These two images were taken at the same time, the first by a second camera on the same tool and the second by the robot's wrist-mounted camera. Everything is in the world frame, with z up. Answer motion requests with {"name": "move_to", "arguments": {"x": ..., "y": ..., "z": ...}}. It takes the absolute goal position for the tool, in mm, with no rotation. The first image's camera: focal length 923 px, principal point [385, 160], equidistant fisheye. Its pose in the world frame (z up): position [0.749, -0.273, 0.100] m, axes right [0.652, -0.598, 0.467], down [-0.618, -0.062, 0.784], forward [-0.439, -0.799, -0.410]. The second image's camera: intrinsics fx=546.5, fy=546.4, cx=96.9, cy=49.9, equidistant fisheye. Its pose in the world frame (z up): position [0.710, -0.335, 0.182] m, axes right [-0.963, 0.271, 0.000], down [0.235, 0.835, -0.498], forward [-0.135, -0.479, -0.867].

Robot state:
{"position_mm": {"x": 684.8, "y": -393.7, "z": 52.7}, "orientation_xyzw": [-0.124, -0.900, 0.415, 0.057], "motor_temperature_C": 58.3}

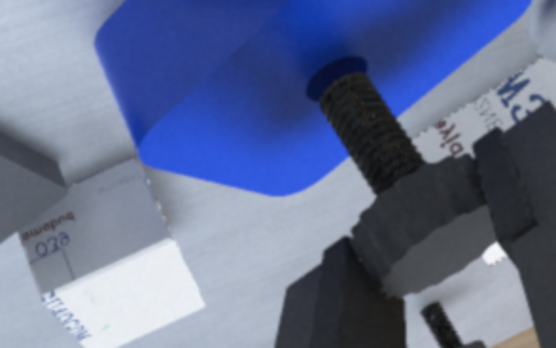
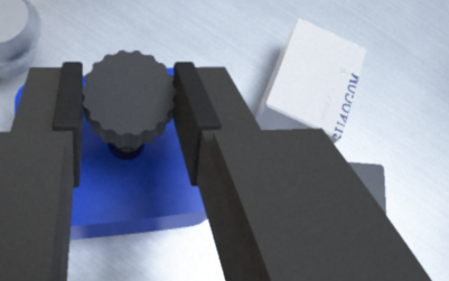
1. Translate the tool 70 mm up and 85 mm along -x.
{"name": "move_to", "arguments": {"x": 599.8, "y": -393.7, "z": 122.7}}

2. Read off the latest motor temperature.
58.3 C
